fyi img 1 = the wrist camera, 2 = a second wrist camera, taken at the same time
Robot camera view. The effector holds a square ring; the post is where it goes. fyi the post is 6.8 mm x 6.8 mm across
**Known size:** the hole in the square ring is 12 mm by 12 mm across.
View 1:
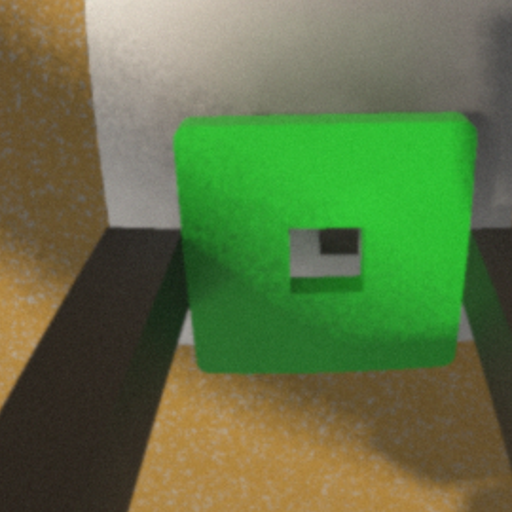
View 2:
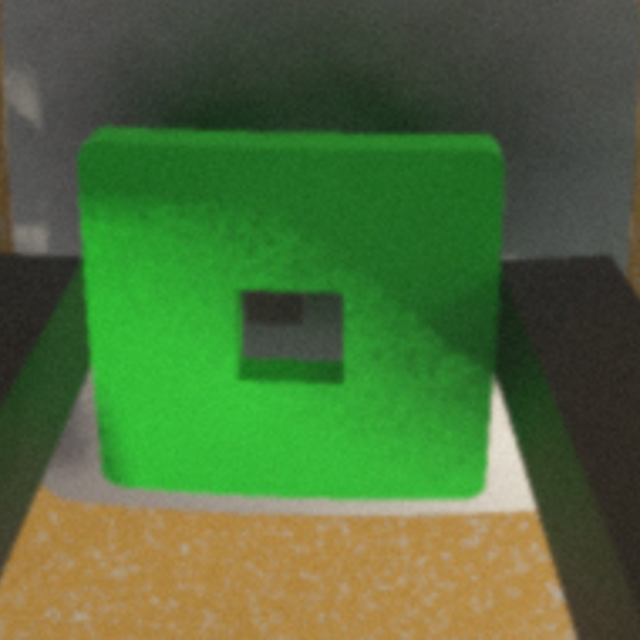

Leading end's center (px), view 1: (325, 245)
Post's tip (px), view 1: (338, 238)
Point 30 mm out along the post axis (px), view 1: (347, 344)
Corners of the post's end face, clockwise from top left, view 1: (319, 220), (358, 220), (358, 254), (319, 255)
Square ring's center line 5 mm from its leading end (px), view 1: (326, 259)
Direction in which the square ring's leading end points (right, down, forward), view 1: [-0.03, -0.30, 0.95]
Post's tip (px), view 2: (274, 299)
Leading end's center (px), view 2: (293, 315)
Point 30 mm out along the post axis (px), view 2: (254, 428)
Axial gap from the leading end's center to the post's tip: 3.5 mm
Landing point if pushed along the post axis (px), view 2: (294, 303)
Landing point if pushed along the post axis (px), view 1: (325, 235)

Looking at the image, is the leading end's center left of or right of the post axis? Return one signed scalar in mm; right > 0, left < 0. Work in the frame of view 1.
-2.4

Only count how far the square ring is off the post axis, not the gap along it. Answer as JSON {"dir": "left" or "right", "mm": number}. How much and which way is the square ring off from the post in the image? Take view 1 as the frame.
{"dir": "left", "mm": 2.4}
